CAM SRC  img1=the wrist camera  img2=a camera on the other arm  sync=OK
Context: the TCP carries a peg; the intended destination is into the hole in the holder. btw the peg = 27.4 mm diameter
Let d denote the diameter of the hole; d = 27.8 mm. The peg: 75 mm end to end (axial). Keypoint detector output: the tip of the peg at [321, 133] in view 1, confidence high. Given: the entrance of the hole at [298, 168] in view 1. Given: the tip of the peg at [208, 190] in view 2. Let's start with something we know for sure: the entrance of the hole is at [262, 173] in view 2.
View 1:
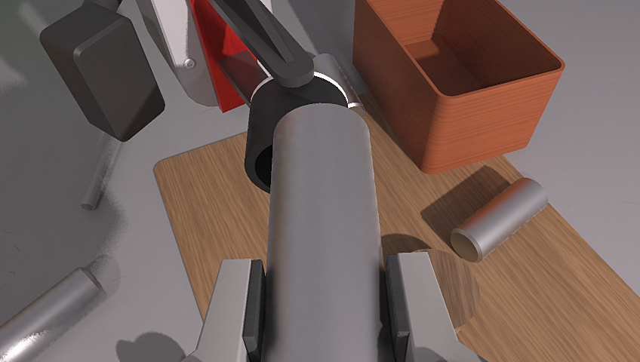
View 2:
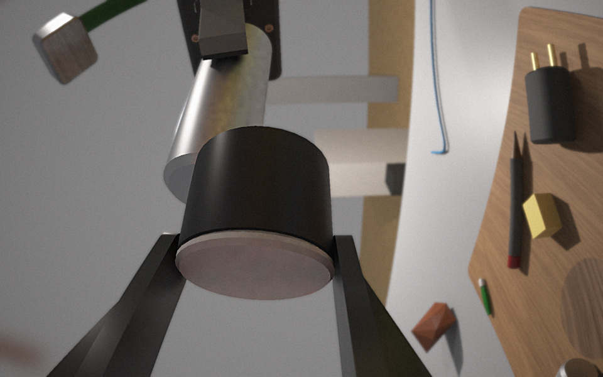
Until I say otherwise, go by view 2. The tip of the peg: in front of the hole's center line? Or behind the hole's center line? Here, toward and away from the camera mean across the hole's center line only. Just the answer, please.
Behind
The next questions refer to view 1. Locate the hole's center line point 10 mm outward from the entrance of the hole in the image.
[298, 194]
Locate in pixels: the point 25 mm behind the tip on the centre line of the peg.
[323, 204]
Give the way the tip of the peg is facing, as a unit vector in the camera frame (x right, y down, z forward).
[-0.02, -0.79, 0.61]
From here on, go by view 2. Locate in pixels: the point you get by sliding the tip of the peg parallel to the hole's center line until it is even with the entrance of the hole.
[208, 190]
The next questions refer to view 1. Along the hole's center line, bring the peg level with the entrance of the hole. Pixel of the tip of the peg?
[321, 132]
